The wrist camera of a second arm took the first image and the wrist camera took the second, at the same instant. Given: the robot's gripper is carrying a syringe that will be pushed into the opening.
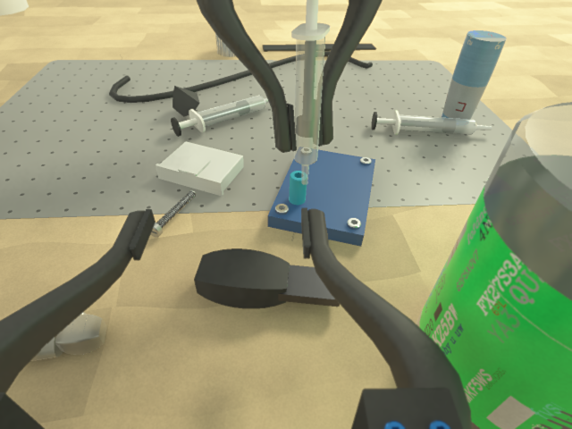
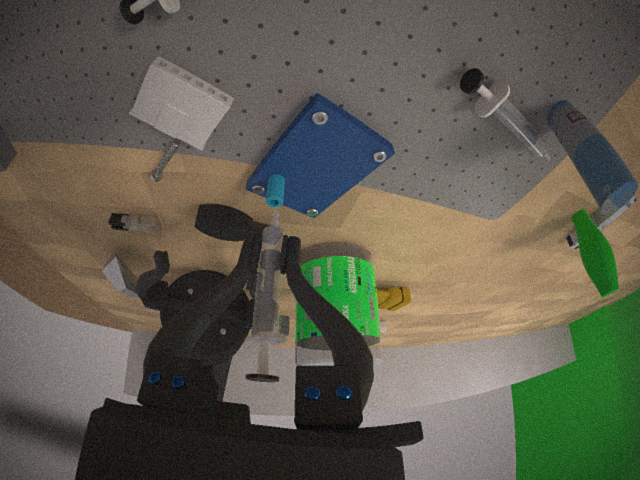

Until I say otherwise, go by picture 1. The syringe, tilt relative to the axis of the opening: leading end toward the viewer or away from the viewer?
toward

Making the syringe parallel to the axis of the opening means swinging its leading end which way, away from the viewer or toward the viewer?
away

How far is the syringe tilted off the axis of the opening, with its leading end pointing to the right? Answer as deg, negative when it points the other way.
+2

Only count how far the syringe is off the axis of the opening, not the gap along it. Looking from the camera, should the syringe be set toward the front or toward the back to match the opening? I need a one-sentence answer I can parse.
It should be set toward the back.
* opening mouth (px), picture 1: [298, 175]
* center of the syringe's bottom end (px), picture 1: [304, 183]
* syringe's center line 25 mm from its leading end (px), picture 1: [306, 133]
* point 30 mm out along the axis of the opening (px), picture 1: [302, 117]
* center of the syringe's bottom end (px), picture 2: [276, 211]
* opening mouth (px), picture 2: [274, 202]
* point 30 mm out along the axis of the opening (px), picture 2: [269, 257]
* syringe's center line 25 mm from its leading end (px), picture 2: [271, 253]
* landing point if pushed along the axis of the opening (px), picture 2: [276, 211]
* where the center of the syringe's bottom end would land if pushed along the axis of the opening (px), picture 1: [304, 183]

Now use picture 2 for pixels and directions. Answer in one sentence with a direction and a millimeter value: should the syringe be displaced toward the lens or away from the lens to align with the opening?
It should be displaced 6.7 mm toward the lens.

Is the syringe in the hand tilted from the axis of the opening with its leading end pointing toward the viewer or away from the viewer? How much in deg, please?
away, 4°
